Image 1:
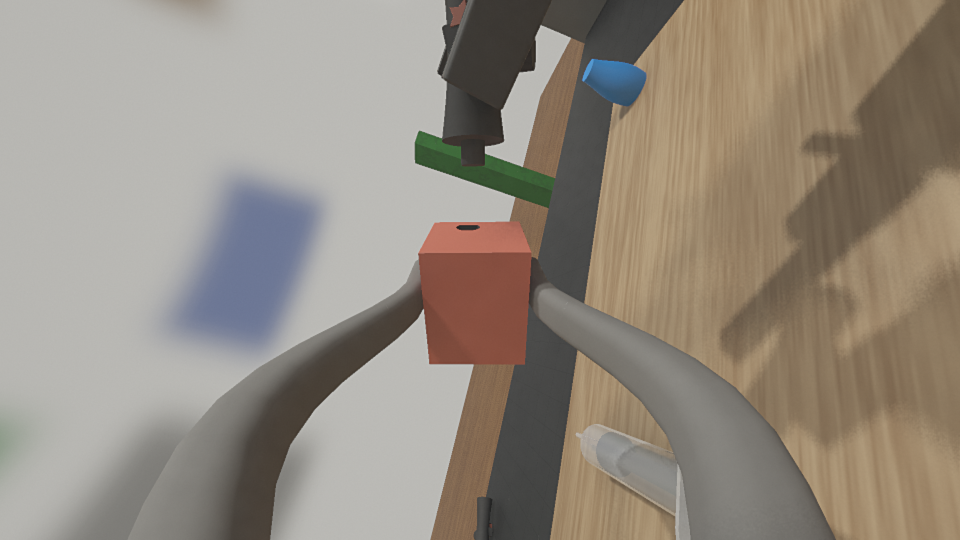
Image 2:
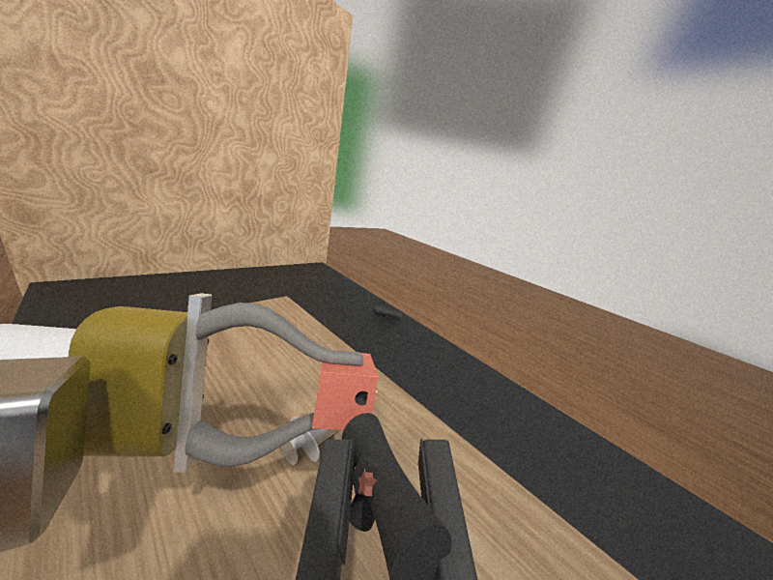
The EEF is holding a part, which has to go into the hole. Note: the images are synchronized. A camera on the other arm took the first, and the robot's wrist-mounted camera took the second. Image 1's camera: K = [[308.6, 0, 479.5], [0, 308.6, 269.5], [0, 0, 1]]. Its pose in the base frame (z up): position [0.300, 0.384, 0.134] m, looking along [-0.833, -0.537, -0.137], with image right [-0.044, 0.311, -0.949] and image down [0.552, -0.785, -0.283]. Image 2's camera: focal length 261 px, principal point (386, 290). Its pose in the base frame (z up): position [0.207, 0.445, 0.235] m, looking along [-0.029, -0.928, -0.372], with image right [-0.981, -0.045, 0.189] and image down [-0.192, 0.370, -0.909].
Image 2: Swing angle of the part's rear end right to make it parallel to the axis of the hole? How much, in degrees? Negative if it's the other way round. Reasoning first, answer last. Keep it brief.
Tip at (357, 424)
50 mm back along its center line: (407, 528)
If it were straight, that would be at (369, 532)
The difference has a component of 38.5 px right
At about 3.69 px/mm, that's 38.5 / 3.69 = 10.4 mm
Its rear end leans asin(10.4 / 50) = 12° that way, so its tip points left
=> -12
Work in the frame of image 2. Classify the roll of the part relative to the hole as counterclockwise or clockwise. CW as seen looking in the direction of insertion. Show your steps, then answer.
Across its tip, its midline runs from (353, 431) to (360, 416)
Matched to the hole, that would run from (356, 431) to (358, 416)
So it's rolled about 16° clockwise
=> clockwise
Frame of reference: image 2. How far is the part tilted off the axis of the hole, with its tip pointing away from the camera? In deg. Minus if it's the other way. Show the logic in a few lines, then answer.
If it were straight, the part would be seen about 32° from end-on
It's seen about 37° from end-on
Its rear end leans 37 - 32 = 5° farther from the camera, so its tip points closer to the camera
=> -5
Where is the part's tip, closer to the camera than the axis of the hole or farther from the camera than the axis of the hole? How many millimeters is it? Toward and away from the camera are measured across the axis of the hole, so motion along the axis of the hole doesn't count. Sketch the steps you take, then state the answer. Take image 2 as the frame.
Image 2: tip at (357, 424), hole at (362, 398)
Image 1: tip at (473, 165), hole at (468, 227)
Let g be the gap along the axis, d the offset away from image 2's camera, and s the offset to the right in image 2
s ≈ -4.3 mm
In image 2 it looks 10.2 mm out along the axis: 0.46 g + 0.89 d + 0.03 s = 10.2
In image 1 it looks 18.4 mm out along the axis: 0.96 g + 0.07 d + 0.27 s = 18.4
Solving: g = 20.3 mm, d = 1.1 mm
=> 1.1 mm farther
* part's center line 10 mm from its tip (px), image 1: (472, 130)
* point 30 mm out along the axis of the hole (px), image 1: (465, 130)
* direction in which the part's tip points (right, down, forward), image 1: [0.00, 0.98, 0.20]
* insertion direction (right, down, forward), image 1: [0.01, 0.91, 0.41]
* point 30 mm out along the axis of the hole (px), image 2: (368, 432)
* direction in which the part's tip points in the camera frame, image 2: [-0.38, -0.12, 0.92]
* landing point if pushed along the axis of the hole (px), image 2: (354, 401)
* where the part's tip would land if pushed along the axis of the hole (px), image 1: (474, 230)
